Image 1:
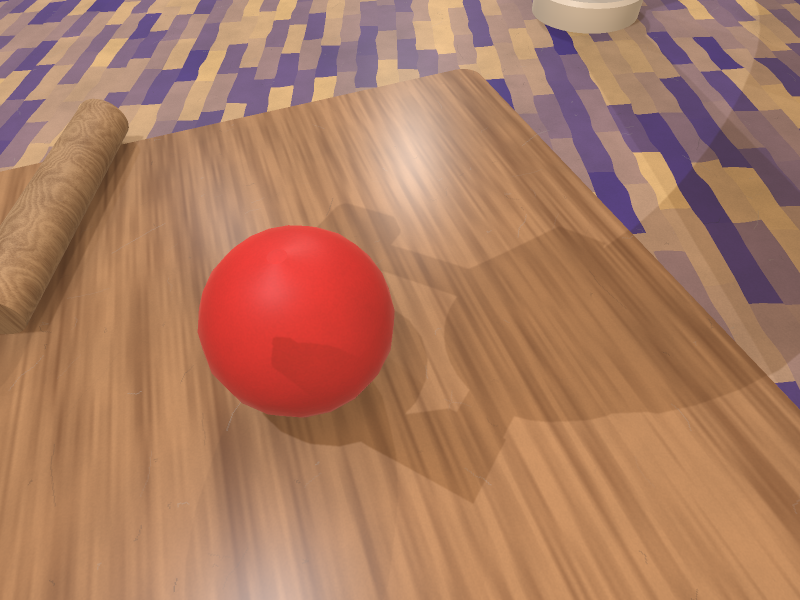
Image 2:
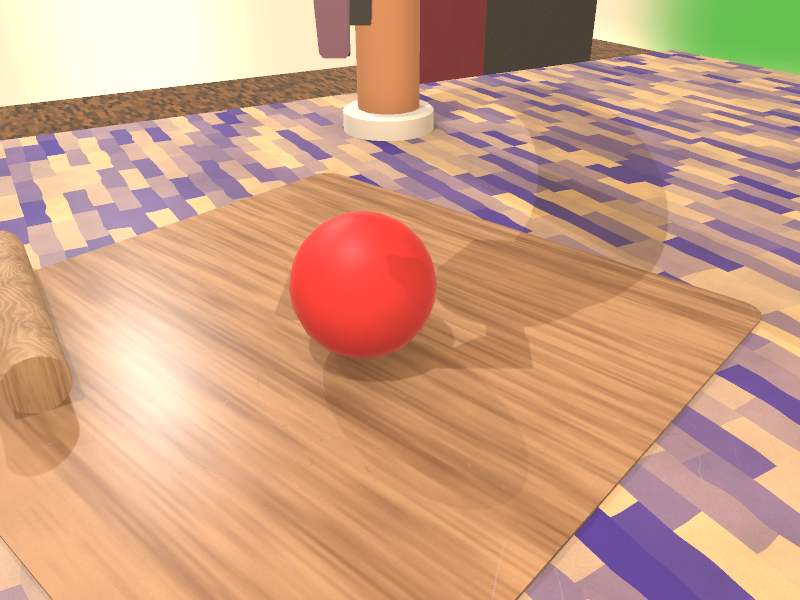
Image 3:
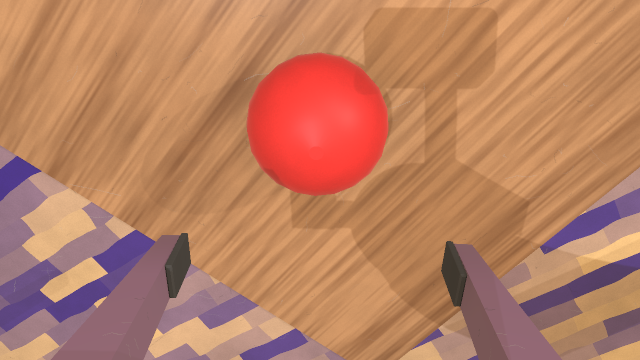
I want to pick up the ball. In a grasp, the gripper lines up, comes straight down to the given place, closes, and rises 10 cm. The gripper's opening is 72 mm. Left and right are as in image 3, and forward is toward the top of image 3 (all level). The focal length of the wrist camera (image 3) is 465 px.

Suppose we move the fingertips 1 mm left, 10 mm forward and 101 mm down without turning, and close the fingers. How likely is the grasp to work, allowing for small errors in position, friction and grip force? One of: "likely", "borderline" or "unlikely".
borderline

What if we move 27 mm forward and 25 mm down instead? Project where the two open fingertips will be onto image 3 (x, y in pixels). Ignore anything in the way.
[200, 128] and [435, 136]

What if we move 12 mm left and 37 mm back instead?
[167, 344] and [392, 351]
